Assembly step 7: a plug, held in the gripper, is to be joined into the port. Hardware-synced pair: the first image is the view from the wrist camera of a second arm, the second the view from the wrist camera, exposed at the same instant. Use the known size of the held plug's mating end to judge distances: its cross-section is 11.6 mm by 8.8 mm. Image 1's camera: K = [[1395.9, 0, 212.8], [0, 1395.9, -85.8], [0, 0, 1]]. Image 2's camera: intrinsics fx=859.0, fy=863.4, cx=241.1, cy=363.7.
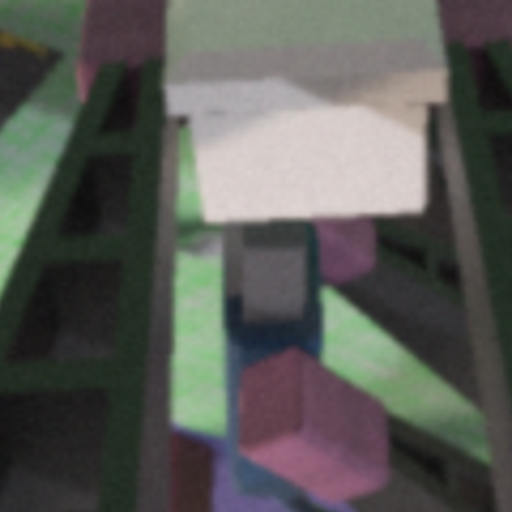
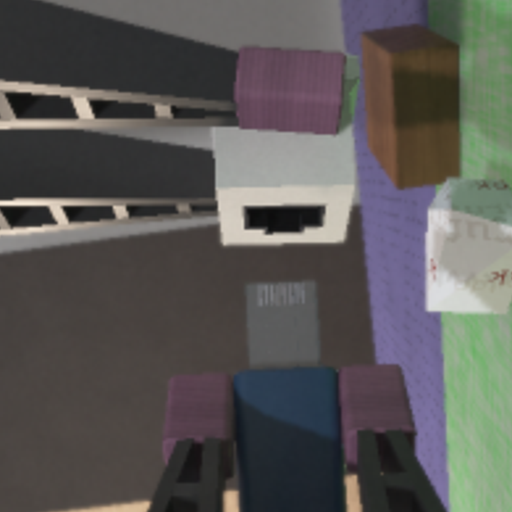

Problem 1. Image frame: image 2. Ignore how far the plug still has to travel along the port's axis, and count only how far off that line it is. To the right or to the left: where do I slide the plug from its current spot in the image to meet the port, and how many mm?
To the right, 1 mm

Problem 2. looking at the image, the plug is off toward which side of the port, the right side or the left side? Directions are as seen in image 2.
the left side

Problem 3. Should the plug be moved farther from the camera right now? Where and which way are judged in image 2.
No

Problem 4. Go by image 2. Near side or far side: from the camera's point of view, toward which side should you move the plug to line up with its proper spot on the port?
Near side

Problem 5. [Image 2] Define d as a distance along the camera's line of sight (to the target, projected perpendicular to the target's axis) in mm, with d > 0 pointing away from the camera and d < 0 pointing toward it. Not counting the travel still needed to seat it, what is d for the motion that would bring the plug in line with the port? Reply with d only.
-4

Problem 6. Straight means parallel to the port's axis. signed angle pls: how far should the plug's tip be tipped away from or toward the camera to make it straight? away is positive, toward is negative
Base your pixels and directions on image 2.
+4°

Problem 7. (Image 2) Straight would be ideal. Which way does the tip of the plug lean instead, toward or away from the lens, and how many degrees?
Toward the lens, 4°

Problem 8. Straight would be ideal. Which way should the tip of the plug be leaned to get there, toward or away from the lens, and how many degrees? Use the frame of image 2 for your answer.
Away from the lens, 4°
